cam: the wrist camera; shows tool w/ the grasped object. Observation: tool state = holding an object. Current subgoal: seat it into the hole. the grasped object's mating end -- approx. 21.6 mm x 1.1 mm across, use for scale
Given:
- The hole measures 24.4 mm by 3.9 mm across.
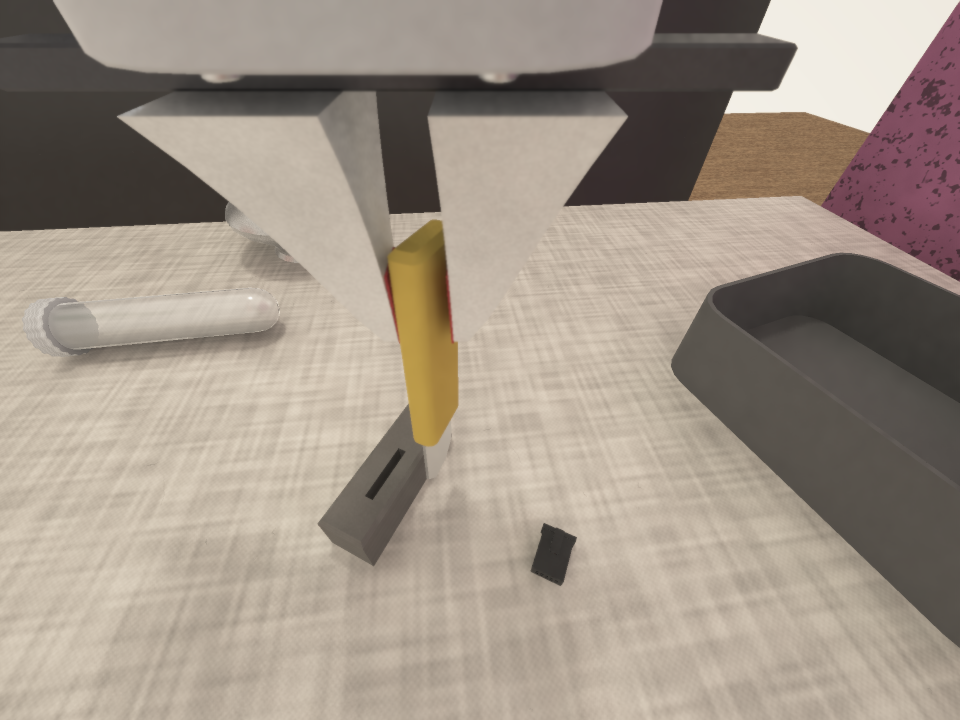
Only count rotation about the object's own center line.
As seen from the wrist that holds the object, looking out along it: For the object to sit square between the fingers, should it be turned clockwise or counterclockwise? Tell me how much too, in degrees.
counterclockwise, 21 deg

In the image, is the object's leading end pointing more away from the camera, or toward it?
away
